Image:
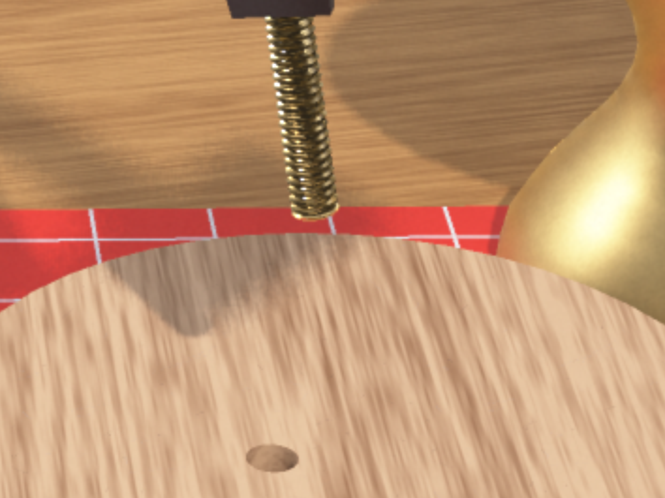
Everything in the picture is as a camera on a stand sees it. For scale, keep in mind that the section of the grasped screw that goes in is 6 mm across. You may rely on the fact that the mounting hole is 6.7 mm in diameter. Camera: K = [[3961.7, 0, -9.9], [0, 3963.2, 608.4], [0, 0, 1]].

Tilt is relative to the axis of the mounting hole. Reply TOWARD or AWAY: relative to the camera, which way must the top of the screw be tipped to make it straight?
TOWARD

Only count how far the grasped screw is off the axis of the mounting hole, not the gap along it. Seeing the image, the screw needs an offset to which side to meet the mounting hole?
The left

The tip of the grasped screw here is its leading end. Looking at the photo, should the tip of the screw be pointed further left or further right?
It should be pointed further left.

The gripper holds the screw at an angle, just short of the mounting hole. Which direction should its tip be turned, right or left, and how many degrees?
Left, 11 degrees

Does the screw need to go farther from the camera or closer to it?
Closer to the camera, by 1.8 mm.

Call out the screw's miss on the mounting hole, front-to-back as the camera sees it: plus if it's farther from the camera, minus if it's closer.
+1.8 mm

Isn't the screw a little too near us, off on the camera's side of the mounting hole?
No
